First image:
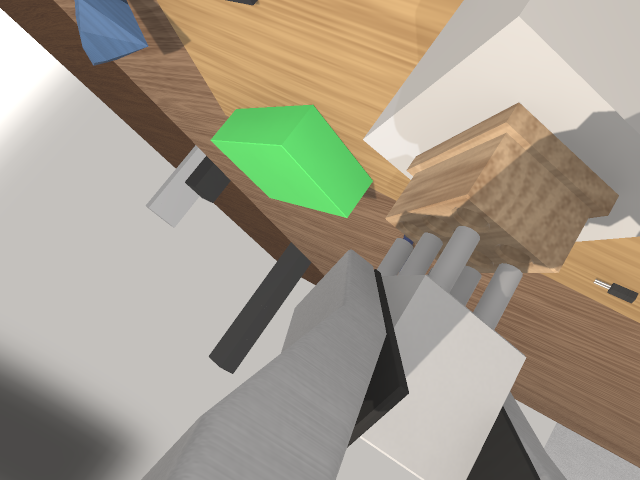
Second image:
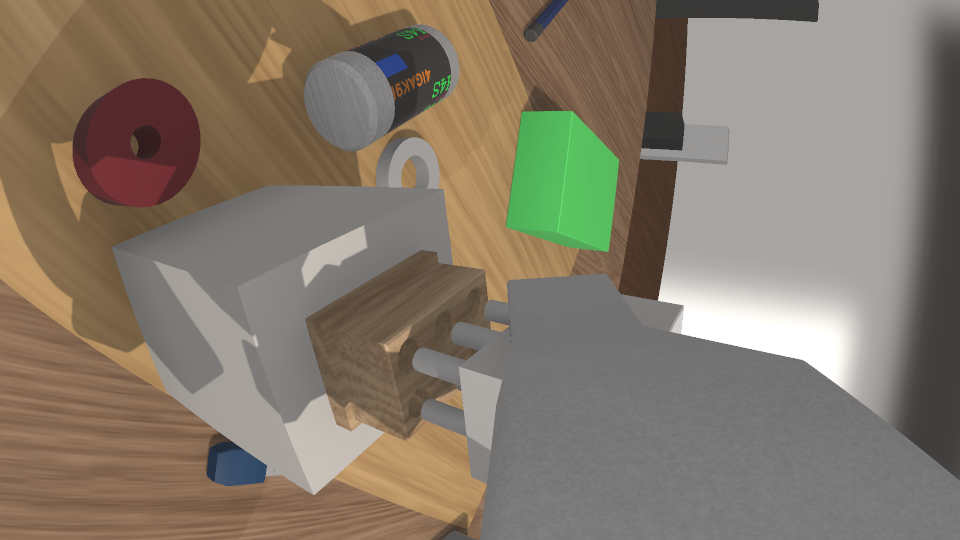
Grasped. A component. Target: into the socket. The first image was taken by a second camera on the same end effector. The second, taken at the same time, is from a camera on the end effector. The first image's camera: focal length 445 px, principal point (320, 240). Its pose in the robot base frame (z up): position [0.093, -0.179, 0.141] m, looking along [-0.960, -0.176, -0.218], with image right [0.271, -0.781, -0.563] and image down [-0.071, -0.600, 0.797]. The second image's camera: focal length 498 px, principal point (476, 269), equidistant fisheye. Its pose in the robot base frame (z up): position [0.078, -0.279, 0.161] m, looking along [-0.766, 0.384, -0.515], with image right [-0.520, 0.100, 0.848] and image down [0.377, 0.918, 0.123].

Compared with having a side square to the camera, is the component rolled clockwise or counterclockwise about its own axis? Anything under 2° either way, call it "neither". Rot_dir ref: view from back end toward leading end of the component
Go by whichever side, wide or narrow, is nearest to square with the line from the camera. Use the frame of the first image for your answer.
Clockwise
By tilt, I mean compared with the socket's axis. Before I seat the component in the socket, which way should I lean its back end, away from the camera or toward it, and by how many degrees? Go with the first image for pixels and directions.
Away from the camera, by 2.9 degrees.
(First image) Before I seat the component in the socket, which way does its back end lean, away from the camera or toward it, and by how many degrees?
Toward the camera, by 2.9 degrees.
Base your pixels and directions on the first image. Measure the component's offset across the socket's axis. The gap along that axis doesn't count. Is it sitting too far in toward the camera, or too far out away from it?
Too far in toward the camera
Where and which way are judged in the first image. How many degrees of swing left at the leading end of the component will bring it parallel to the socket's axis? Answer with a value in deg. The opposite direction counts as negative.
-1.2
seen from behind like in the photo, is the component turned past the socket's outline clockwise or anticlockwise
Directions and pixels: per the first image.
clockwise
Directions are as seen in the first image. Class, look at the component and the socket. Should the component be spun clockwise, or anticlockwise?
anticlockwise
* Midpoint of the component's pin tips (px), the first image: (452, 255)
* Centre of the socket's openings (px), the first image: (457, 242)
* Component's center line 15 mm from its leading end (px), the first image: (419, 312)
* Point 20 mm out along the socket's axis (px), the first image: (411, 316)
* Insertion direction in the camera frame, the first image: [0.56, -0.80, 0.22]
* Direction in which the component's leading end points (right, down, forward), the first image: [0.55, -0.79, 0.27]
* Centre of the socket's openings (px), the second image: (449, 351)
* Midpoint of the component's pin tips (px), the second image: (460, 357)
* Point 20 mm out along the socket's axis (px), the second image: (531, 371)
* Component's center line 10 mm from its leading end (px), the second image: (500, 369)
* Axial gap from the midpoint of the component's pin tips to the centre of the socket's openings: 3.7 mm
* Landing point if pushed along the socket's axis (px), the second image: (446, 353)
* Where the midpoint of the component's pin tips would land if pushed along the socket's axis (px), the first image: (460, 242)
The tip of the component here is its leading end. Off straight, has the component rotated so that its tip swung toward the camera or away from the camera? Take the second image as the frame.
Away from the camera
